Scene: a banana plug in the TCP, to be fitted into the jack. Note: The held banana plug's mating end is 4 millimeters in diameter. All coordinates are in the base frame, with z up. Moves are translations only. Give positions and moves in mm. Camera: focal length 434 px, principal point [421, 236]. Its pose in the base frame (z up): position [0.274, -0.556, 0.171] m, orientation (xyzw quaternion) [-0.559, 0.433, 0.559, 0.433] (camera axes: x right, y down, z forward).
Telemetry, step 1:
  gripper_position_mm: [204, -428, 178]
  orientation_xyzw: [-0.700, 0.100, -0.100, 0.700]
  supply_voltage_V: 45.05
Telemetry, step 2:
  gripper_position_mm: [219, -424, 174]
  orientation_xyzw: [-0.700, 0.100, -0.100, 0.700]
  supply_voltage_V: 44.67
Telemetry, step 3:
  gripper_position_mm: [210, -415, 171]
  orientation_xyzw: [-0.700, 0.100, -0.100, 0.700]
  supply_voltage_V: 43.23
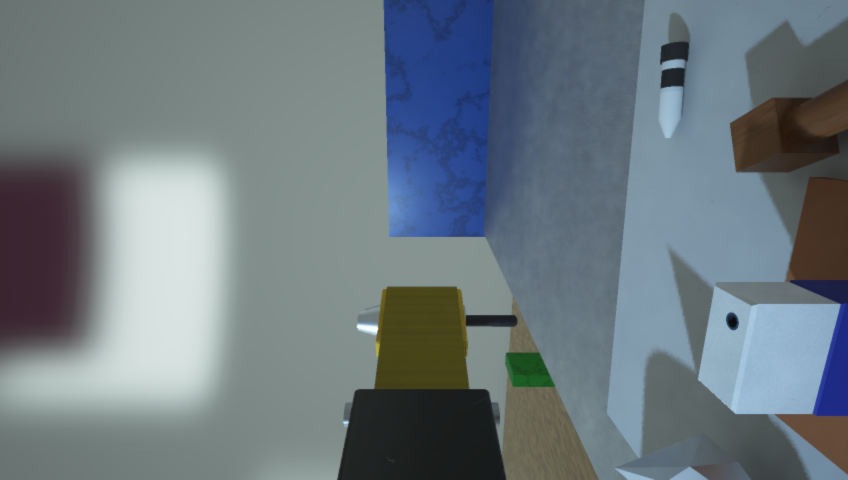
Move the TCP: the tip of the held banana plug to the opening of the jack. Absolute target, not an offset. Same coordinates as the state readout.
[210, -415, 96]
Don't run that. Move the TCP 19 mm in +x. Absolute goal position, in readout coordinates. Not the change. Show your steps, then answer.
Now at [210, -415, 171]
Move by [19, 0, 0]
x: 210 + 19 = 229
y: -415 + 0 = -415
z: 171 + 0 = 171
Answer: [229, -415, 171]
